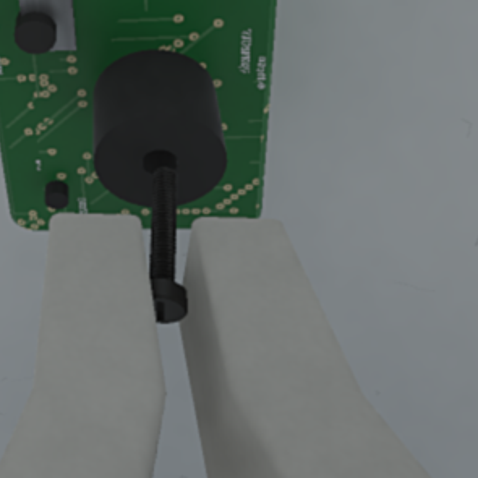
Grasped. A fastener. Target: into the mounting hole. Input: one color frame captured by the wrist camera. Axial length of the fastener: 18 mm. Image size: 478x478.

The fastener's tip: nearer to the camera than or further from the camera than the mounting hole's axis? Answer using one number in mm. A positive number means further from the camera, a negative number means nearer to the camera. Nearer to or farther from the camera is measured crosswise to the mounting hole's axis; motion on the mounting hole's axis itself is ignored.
0.3

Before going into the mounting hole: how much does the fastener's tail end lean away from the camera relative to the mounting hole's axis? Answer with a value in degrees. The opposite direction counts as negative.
6

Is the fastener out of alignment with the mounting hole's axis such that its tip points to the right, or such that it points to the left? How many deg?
Right, 6 degrees

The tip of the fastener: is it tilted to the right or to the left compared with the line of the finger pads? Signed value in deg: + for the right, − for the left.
8
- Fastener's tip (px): (165, 174)
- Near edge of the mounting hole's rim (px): (158, 149)
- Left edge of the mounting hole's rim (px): (141, 163)
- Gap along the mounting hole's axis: 1.6 mm
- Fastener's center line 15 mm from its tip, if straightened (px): (175, 277)
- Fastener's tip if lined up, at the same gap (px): (160, 172)
